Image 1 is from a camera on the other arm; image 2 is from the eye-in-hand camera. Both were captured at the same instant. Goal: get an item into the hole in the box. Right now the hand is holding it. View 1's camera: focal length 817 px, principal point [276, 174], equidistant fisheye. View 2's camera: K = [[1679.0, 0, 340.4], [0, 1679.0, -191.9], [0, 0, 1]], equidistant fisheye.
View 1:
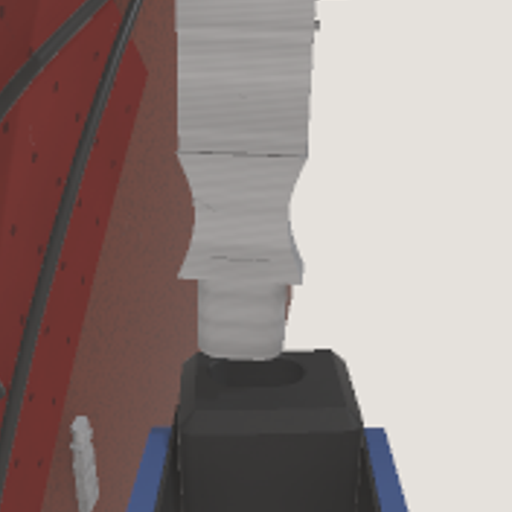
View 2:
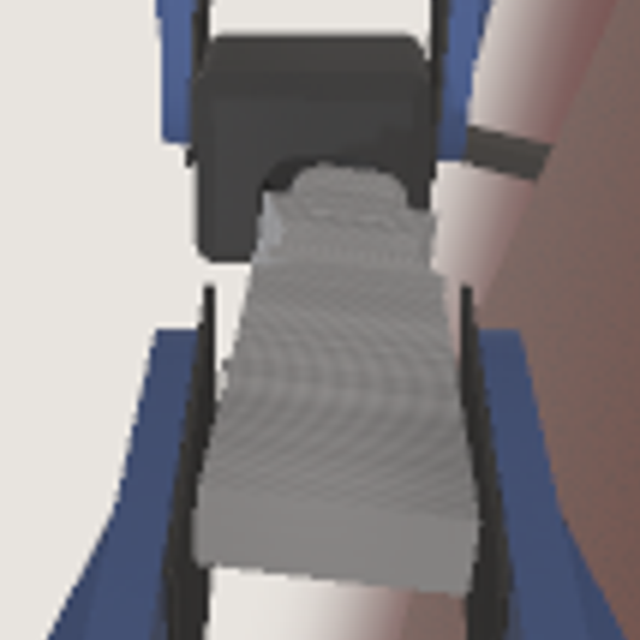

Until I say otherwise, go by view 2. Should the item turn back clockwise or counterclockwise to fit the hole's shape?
counterclockwise
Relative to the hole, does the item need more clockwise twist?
No.
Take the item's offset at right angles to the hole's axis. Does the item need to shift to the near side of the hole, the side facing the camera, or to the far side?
far
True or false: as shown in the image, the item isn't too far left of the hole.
True
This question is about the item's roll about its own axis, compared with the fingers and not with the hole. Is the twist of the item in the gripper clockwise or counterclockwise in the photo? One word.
clockwise
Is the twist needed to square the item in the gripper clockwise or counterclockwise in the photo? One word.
counterclockwise
